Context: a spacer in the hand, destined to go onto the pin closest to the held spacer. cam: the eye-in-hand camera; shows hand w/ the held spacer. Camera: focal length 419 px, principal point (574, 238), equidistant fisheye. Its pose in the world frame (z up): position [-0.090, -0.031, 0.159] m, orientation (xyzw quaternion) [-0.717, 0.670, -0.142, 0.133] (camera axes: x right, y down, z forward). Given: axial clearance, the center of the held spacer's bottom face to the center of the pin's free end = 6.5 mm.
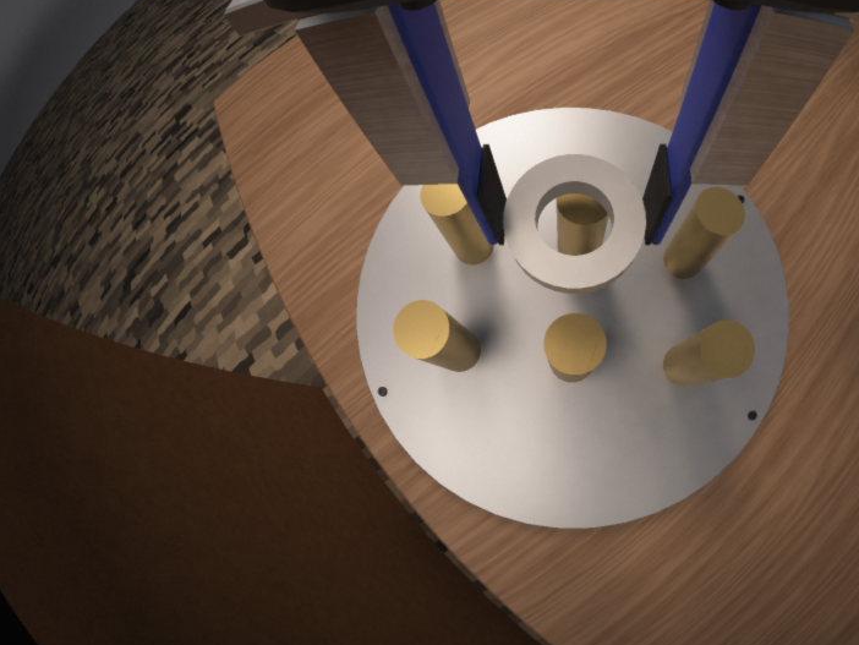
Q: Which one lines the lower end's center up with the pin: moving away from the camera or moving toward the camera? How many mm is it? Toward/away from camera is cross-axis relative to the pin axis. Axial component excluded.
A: away, 15.0 mm
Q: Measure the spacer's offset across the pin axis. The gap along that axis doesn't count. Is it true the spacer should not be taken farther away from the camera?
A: No
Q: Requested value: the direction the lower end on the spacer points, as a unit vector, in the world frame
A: [0.09, -0.01, -1.00]
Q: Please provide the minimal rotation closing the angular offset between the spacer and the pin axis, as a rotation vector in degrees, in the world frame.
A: [1, 5, 0]
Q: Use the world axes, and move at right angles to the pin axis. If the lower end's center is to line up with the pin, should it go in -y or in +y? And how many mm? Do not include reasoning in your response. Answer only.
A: -y, 2.9 mm
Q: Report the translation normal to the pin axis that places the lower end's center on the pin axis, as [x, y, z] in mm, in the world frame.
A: [15.0, -2.9, 0.0]
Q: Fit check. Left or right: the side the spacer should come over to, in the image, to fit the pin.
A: Right
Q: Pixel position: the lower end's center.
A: (574, 227)
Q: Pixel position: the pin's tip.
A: (583, 199)
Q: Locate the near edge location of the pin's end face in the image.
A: (582, 224)
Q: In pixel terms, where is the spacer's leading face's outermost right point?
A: (640, 232)
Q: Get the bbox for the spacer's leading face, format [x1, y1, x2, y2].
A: [507, 167, 640, 293]
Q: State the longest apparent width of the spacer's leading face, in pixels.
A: 133 px
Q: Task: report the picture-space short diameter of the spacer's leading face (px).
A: 125 px
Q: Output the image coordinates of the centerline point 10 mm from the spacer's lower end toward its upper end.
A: (574, 218)
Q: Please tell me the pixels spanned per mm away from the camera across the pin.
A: 2.3
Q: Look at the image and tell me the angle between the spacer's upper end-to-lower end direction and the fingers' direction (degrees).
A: 3.8°
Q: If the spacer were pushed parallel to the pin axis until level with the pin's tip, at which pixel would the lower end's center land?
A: (574, 234)
